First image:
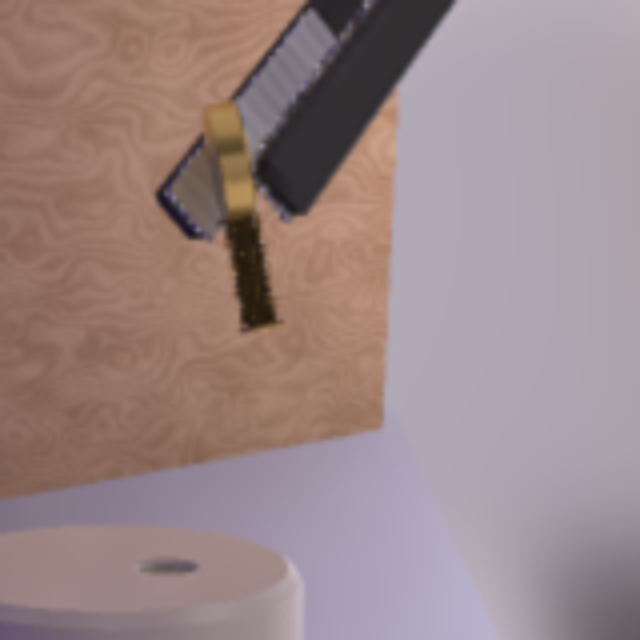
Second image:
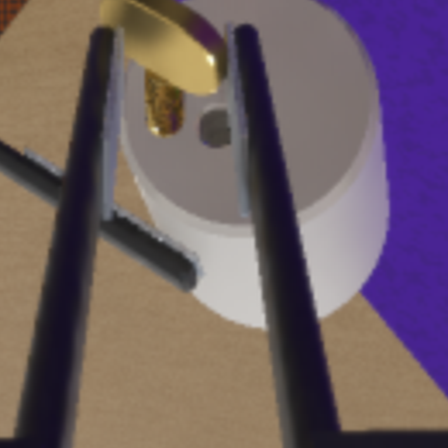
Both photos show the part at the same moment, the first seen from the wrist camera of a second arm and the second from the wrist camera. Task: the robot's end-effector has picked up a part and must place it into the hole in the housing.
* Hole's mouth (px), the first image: [166, 566]
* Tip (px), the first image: [261, 329]
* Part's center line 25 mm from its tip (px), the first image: [223, 133]
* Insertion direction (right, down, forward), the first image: [0.00, 1.00, -0.01]
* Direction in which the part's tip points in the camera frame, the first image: [0.19, 0.98, -0.07]
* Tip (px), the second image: [165, 120]
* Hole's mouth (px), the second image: [217, 125]
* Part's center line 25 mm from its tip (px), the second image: [163, 20]
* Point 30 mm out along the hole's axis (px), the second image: [192, 43]
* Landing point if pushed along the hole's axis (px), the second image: [192, 194]
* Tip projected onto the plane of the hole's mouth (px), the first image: [262, 561]
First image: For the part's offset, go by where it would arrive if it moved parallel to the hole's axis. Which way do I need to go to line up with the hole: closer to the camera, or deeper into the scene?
Closer to the camera.
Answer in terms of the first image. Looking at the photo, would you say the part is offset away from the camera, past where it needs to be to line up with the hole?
Yes
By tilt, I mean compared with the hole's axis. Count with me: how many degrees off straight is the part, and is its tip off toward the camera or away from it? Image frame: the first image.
3 degrees, toward the camera.
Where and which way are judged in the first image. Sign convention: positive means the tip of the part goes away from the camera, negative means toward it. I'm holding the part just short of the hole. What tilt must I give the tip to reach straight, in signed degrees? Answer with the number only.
3
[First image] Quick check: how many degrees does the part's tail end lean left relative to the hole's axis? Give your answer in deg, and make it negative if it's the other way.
+11
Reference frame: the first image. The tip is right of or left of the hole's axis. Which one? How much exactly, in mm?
Right, 11.9 mm
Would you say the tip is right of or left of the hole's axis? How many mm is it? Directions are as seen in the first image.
Right, 11.9 mm
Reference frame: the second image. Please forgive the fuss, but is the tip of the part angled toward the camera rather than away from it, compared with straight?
Yes
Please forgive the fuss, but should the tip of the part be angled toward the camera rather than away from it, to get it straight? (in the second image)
No
